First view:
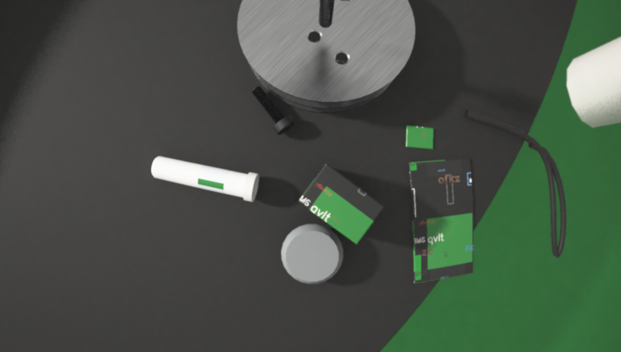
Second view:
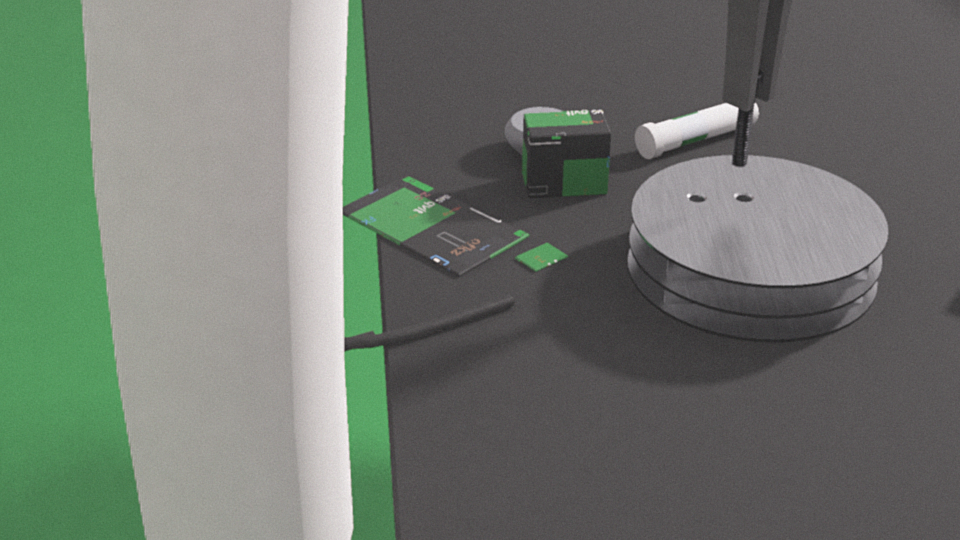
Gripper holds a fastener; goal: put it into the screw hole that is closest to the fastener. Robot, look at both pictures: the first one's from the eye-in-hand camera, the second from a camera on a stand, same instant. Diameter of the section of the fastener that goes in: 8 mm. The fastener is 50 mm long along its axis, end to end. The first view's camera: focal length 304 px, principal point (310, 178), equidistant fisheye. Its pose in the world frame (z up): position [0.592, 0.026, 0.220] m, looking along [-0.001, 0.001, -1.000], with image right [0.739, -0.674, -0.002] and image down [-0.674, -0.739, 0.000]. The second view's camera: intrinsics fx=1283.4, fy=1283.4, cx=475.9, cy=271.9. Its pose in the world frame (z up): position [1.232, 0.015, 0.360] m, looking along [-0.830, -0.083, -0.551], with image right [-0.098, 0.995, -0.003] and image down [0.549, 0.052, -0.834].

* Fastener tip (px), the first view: (325, 22)
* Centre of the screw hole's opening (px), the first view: (314, 35)
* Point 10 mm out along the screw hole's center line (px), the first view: (314, 29)
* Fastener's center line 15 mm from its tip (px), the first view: (326, 10)
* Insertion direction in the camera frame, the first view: [0.00, 0.00, 1.00]
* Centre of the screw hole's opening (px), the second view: (744, 197)
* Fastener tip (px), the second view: (739, 164)
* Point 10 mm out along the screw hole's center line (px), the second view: (746, 179)
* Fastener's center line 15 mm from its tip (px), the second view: (742, 137)
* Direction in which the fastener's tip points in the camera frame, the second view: [0.00, 0.83, 0.55]
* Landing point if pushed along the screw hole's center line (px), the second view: (734, 200)
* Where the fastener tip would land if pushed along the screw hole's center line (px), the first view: (323, 37)
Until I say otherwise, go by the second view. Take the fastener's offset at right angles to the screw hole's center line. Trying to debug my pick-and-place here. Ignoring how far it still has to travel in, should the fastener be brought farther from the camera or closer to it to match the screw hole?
Farther
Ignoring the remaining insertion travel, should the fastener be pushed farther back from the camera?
Yes.
